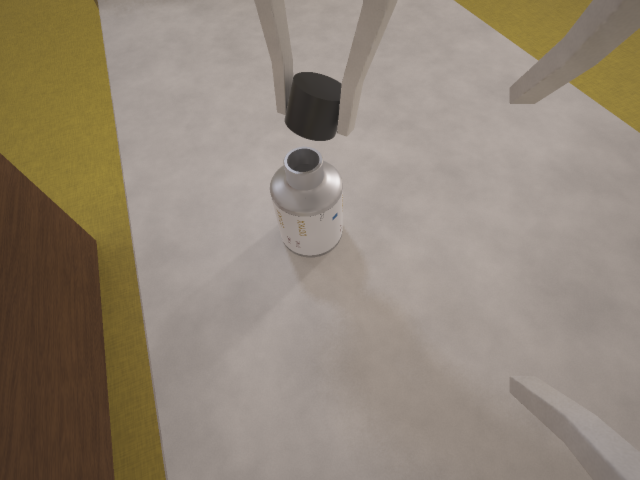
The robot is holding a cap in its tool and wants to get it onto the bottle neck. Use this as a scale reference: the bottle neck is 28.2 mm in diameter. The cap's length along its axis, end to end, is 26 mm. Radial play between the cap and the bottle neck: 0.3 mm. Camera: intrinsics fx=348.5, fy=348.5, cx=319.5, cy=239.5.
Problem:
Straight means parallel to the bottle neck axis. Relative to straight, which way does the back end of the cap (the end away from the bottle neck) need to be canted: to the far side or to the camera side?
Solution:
Camera side
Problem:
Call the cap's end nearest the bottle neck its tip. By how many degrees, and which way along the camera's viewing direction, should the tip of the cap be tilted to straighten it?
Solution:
9° away from the camera
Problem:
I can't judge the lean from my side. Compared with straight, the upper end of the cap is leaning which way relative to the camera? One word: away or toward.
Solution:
away
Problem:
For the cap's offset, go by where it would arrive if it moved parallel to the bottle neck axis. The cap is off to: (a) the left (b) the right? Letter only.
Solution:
b
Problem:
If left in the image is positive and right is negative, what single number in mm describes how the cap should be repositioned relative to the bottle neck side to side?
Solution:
+7 mm
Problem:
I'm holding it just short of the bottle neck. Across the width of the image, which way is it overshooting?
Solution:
To the right.
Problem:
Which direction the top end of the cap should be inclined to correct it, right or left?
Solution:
It should be inclined to the left.
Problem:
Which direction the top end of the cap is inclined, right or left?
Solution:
It is inclined to the right.
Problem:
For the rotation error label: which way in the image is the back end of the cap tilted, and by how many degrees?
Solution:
Right, 19°
